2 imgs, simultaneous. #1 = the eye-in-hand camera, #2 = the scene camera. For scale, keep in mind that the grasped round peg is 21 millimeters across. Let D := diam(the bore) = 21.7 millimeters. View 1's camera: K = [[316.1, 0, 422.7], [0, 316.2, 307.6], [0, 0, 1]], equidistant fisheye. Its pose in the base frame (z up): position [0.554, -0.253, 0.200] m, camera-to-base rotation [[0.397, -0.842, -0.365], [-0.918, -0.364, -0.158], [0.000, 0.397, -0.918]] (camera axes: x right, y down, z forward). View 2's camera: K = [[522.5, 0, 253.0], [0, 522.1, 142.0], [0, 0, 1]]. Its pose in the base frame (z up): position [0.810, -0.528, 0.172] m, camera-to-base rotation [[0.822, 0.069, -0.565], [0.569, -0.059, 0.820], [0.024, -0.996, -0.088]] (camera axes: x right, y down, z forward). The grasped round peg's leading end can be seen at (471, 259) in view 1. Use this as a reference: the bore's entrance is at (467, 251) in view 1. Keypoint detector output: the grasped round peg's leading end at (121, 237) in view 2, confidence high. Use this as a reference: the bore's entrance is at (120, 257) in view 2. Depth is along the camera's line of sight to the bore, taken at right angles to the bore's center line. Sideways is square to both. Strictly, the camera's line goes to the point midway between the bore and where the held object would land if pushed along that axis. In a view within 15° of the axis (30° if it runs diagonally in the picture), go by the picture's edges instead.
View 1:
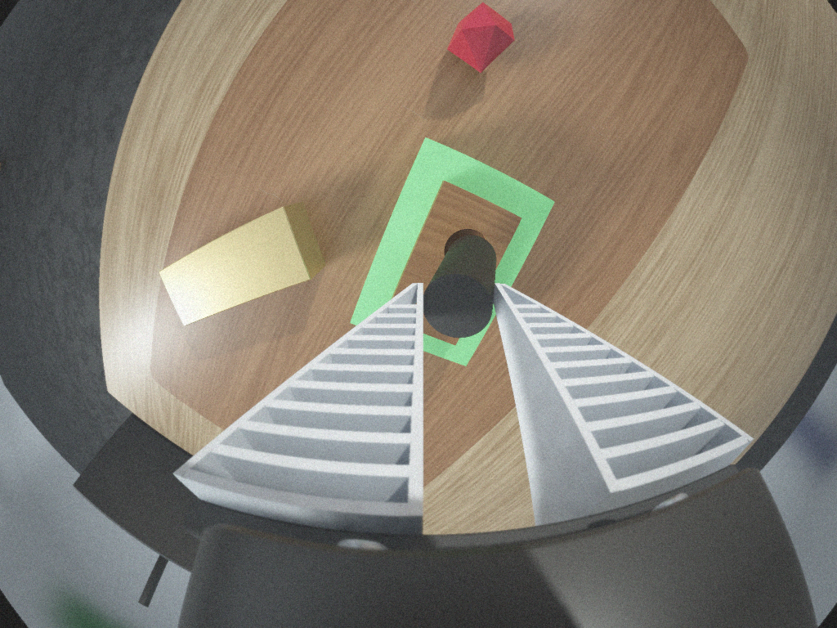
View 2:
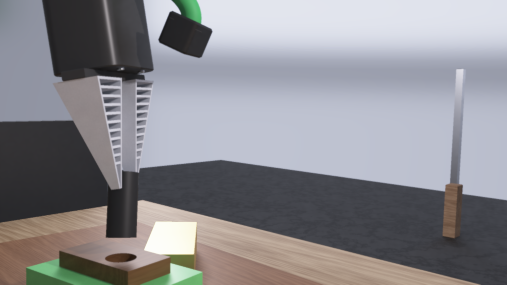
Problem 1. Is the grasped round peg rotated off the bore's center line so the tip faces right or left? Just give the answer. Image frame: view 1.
right
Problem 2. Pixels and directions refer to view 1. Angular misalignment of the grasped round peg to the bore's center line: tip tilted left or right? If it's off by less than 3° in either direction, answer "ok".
right
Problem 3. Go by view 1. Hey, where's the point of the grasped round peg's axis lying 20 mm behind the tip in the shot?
(466, 275)
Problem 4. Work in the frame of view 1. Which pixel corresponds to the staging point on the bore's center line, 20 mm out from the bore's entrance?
(473, 263)
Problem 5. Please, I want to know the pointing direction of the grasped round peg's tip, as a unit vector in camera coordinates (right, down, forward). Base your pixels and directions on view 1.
[0.23, -0.45, 0.86]
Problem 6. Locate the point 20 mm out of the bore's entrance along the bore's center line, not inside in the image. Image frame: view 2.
(121, 229)
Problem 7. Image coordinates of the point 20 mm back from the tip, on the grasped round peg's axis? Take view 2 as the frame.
(122, 208)
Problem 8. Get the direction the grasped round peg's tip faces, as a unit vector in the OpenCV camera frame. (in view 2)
[0.00, 0.99, -0.16]
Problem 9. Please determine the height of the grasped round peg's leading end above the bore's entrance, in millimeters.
14.4 mm
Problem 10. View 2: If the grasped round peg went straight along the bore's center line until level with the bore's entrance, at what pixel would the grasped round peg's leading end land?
(121, 257)
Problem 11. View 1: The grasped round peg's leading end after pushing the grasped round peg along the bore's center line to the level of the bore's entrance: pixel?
(467, 251)
